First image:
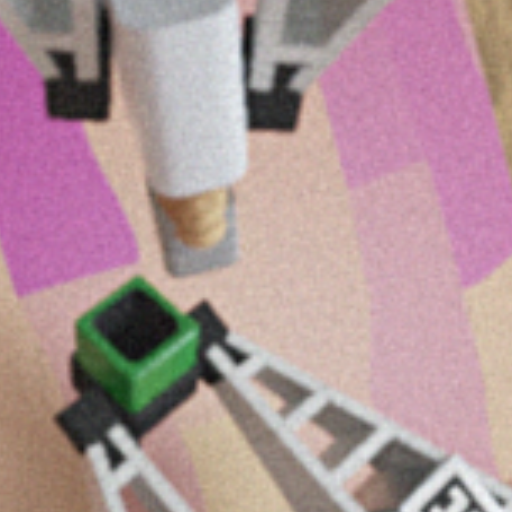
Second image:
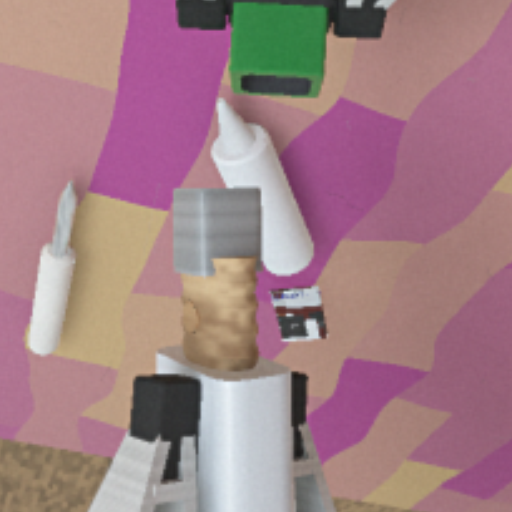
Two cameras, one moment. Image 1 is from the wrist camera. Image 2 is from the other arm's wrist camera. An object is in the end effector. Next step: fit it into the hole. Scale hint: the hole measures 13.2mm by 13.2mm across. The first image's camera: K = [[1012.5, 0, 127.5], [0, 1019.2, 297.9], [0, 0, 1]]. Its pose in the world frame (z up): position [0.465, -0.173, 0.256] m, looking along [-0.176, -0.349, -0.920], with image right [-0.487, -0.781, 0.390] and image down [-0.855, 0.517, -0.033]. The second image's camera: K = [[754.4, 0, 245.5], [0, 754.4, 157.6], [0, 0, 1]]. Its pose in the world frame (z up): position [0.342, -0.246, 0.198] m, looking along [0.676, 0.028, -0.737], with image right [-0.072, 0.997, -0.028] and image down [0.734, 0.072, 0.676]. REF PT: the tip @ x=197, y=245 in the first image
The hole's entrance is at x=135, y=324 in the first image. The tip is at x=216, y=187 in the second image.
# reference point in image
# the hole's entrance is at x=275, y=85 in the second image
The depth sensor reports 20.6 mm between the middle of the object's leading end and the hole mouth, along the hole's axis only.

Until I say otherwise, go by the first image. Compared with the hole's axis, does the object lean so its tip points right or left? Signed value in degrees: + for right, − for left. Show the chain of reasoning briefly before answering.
Tip at x=197, y=245
30 mm back along its center line: x=179, y=116
If it were straight, that would be at x=210, y=121
The difference has a component of 30.9 px left
At about 6.87 px/mm, that's 30.9 / 6.87 = 4.5 mm
Its tail end leans asin(4.5 / 30) = 9° that way, so its tip points right
Answer: 9
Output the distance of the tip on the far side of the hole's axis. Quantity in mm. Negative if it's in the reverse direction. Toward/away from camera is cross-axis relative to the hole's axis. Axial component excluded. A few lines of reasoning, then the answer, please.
The first image: tip at x=197, y=245, hole at x=135, y=324
The second image: tip at x=216, y=187, hole at x=275, y=85
Let g be the gap along the axis, d the offset away from the first image's camera, and s the offset to the right in the first image
s ≈ 9.9 mm
In the first image it looks 13.6 mm out along the axis: 0.53 g + 0.85 d - 0.04 s = 13.6
In the second image it looks 18.7 mm out along the axis: 0.97 g + 0.18 d - 0.19 s = 18.7
Solving: g = 20.5 mm, d = 3.7 mm
Answer: 3.7
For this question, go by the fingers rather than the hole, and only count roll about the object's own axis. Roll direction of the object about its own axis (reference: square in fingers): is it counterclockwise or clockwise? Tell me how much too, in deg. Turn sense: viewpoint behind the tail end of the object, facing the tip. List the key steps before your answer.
Across its tip, its midline runs from x=161, y=254 to x=232, y=236
Square in the fingers, that would run from x=161, y=246 to x=233, y=243
So it's rolled about 15° counterclockwise
Answer: 15° counterclockwise
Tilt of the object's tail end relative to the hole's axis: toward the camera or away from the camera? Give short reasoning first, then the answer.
Tip at x=197, y=245
30 mm back along its center line: x=179, y=116
If it were straight, that would be at x=210, y=121
The difference has a component of 4.5 px away from the camera
At about 5.07 px/mm, that's 4.5 / 5.07 = 0.9 mm
Its tail end leans asin(0.9 / 30) = 2° that way, so its tip points toward the camera
Answer: Away
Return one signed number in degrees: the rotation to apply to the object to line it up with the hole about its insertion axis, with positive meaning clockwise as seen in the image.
-31
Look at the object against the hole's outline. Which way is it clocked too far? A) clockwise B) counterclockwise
A
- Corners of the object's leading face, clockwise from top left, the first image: x=154, y=227, x=223, y=210, x=241, y=264, x=169, y=282
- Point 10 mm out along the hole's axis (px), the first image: x=136, y=294
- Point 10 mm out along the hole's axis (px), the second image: x=272, y=137
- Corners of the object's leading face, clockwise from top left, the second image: x=170, y=188, x=230, y=187, x=263, y=187, x=200, y=188
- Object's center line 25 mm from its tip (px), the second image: x=219, y=329
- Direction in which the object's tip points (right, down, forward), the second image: [-0.02, -1.00, 0.04]
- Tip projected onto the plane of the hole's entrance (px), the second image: x=224, y=75
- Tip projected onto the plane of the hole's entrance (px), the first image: x=190, y=311
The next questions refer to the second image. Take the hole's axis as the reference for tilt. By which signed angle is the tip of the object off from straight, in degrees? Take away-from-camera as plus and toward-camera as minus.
-7°
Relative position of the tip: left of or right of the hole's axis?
Left
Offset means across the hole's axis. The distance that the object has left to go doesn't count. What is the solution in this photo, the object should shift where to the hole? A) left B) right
B
